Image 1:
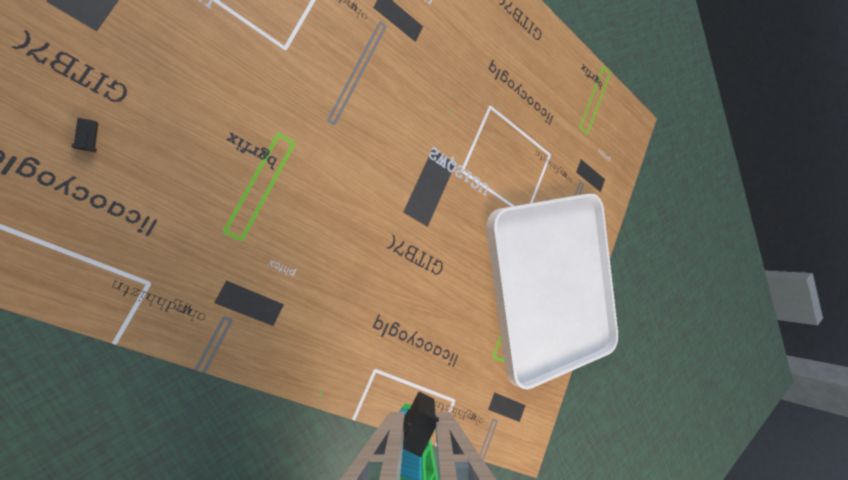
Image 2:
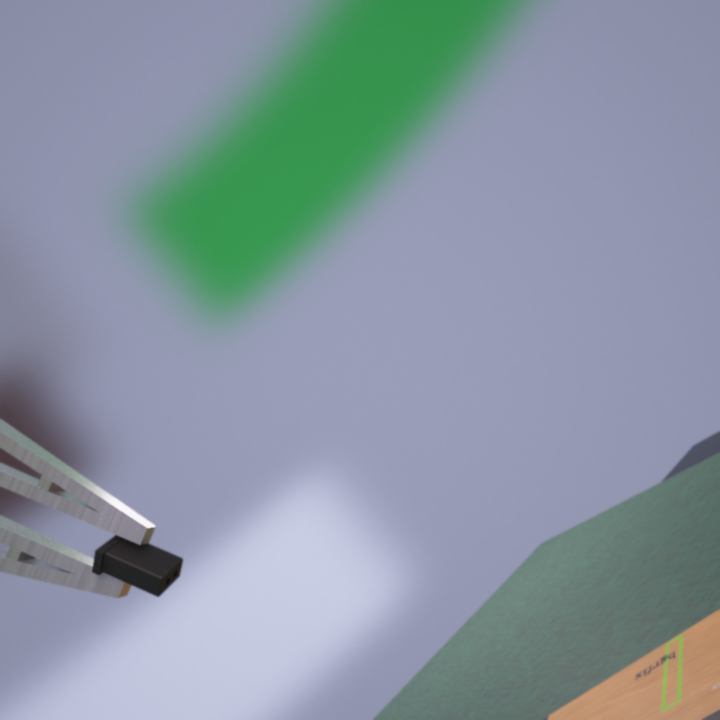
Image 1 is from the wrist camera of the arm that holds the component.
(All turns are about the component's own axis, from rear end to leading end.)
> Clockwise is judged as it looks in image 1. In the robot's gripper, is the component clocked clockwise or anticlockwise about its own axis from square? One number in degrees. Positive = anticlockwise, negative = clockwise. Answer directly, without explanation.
-26
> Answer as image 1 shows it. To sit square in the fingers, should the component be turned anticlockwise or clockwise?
Anticlockwise
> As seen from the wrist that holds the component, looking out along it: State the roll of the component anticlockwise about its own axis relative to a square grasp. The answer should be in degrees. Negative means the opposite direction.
-26
